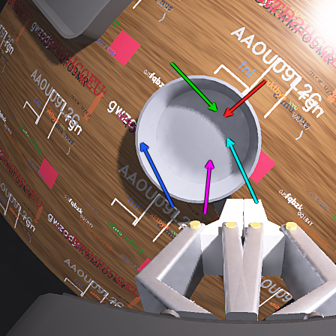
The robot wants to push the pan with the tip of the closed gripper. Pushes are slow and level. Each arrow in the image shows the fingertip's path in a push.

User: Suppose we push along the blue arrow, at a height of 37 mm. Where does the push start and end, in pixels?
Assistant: From (172, 205) to (142, 143)

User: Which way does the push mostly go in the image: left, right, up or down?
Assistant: up

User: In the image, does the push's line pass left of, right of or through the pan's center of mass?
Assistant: Left of it

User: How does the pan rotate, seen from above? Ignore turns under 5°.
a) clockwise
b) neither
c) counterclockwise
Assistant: a
